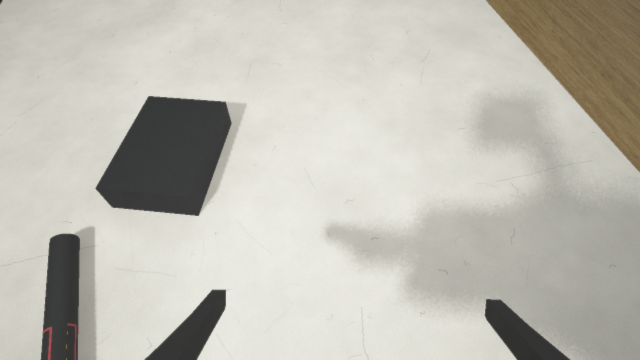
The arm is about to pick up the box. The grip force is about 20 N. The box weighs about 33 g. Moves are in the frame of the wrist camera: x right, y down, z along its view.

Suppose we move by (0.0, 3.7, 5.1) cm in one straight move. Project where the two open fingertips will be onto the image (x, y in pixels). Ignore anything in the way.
(252, 338) and (440, 346)

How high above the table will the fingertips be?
1.9 cm

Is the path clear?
Yes.

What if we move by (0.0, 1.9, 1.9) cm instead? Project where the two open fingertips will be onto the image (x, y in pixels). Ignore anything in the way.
(237, 328) and (464, 337)

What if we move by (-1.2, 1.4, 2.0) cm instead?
(208, 316) and (434, 325)
